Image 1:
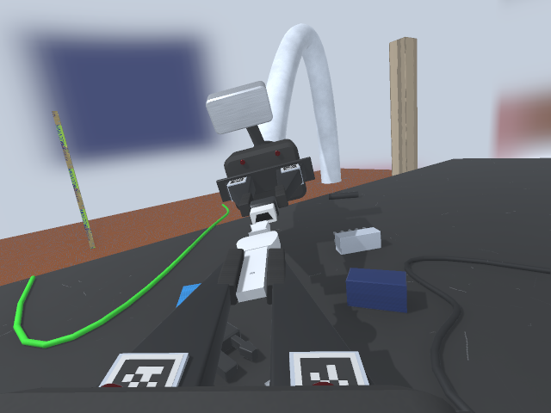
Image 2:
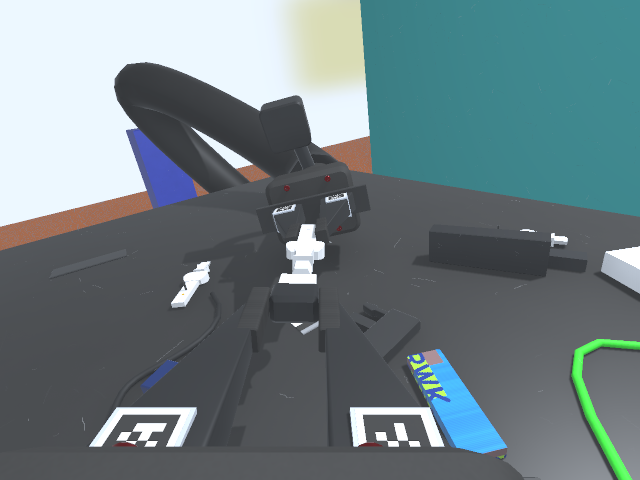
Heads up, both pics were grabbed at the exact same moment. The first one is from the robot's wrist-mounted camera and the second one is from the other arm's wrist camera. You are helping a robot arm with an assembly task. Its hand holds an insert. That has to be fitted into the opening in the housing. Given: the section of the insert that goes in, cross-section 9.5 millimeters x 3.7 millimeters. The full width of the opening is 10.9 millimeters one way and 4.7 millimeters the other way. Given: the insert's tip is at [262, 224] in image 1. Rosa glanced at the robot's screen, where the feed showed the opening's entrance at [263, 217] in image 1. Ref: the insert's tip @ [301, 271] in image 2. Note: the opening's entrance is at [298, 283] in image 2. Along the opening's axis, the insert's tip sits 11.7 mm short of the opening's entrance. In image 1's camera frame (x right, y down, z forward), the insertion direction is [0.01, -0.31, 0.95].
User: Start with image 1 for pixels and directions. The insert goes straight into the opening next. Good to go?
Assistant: Yes. It's lined up and straight, so guide it straight in.
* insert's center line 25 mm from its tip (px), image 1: [259, 242]
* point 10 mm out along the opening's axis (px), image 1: [262, 223]
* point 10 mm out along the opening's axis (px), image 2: [300, 273]
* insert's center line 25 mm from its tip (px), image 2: [305, 252]
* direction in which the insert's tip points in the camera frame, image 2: [-0.03, 0.33, -0.94]
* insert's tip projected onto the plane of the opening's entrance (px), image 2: [299, 282]
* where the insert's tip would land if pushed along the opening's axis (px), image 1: [263, 217]
